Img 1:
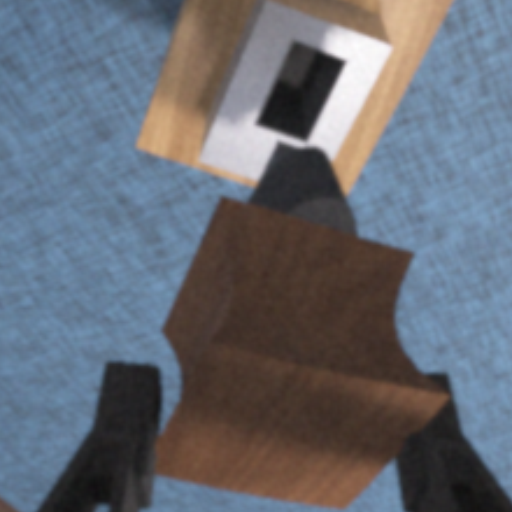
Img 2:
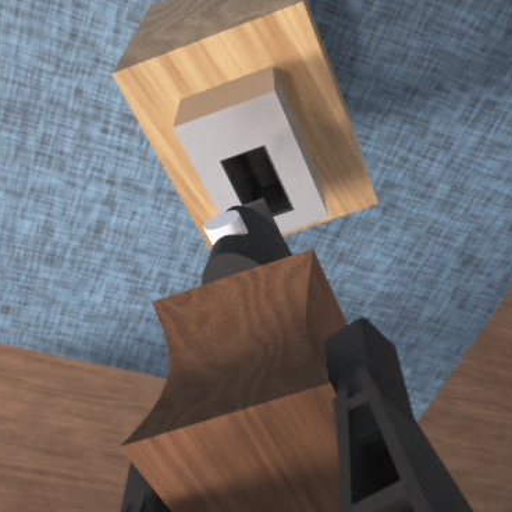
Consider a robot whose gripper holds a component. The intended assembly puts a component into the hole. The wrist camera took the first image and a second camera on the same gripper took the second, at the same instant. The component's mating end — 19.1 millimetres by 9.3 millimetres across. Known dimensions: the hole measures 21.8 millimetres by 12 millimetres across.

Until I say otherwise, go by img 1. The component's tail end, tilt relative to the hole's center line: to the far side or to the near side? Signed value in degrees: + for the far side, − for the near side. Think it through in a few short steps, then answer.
Tip at [279, 164]
50 mm back along its center line: [284, 363]
If it were straight, that would be at [282, 362]
The difference has a component of 0.8 px to the far side
At about 4.43 px/mm, that's 0.8 / 4.43 = 0.2 mm
Its tail end leans asin(0.2 / 50) = 0° that way
=> 0
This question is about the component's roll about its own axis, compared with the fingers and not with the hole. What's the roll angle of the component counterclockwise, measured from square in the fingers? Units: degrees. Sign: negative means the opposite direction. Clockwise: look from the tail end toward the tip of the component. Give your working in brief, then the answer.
Across its tip, its midline runs from [267, 160] to [291, 168]
Square in the fingers, that would run from [266, 163] to [292, 165]
So it's rolled about 18° clockwise
=> -18
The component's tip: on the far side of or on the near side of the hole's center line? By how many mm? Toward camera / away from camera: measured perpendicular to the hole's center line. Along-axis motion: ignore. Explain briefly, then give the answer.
Img 1: tip at [279, 164], hole at [300, 93]
Img 2: tip at [262, 217], hole at [257, 186]
Let g be the gap along the axis, d the offset away from img 1's camera, and s the offset to the right in img 1
s ≈ -4.6 mm
In img 1 it looks 13.7 mm out along the axis: 0.48 g + 0.88 d + 0.03 s = 13.7
In img 2 it looks 7.7 mm out along the axis: 0.55 g - 0.59 d + 0.59 s = 7.7
Solving: g = 22.6 mm, d = 3.4 mm
=> 3.4 mm to the far side
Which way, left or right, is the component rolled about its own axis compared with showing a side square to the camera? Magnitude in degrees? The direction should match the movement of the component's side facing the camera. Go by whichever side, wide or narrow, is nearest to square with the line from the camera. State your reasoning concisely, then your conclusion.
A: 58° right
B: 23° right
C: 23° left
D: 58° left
Across its tip, its midline runs from [267, 160] to [291, 168]
Square to the camera, that would run from [266, 164] to [292, 164]
So it's rolled about 23° right
=> B
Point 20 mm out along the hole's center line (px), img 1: [302, 142]
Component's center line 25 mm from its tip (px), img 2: [262, 291]
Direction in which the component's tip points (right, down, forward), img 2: [-0.06, -0.44, 0.90]
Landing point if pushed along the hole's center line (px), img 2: [261, 168]
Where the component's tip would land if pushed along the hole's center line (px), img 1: [279, 107]
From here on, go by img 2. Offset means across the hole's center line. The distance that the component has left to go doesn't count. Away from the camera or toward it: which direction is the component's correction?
Away from the camera.
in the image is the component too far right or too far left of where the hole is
too far right
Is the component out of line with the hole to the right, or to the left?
right
